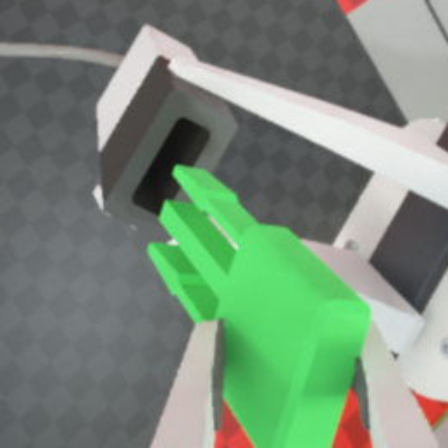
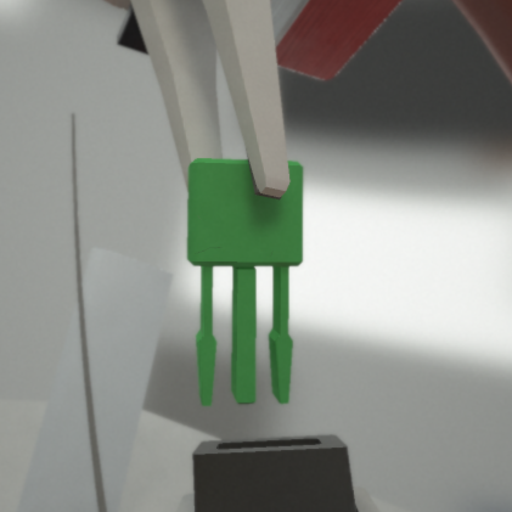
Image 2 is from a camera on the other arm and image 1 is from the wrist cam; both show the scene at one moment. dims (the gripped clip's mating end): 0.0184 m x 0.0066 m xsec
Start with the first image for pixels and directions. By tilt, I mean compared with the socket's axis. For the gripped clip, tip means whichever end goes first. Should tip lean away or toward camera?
away
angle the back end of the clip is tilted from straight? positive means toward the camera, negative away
-7°
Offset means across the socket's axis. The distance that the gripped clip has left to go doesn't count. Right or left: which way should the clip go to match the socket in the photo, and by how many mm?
Right, 1.3 mm
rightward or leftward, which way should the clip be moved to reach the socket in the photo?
rightward
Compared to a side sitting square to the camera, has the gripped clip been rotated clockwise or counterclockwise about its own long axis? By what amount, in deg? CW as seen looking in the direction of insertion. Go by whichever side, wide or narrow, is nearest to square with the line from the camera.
Counterclockwise, 35°
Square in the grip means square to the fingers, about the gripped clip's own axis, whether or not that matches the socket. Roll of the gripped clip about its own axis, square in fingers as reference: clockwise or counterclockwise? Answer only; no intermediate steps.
Clockwise
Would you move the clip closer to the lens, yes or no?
Yes
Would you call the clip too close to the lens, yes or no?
No
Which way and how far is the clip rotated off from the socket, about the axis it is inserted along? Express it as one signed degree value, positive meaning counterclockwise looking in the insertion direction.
+12°
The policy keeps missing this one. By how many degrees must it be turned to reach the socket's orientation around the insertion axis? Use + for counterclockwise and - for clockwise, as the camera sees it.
-12°
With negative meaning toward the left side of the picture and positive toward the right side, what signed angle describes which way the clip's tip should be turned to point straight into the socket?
+14°
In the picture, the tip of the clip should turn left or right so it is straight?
right
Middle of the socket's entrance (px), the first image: [171, 166]
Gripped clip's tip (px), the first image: [176, 210]
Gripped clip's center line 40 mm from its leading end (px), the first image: [298, 358]
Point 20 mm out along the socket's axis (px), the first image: [186, 216]
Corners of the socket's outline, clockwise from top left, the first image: [179, 114], [213, 132], [162, 218], [128, 201]
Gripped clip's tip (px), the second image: [243, 398]
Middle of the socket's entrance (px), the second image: [268, 443]
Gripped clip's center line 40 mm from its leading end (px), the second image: [244, 192]
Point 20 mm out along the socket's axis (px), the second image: [258, 335]
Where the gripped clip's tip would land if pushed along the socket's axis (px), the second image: [246, 446]
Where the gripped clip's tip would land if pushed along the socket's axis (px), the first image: [171, 190]
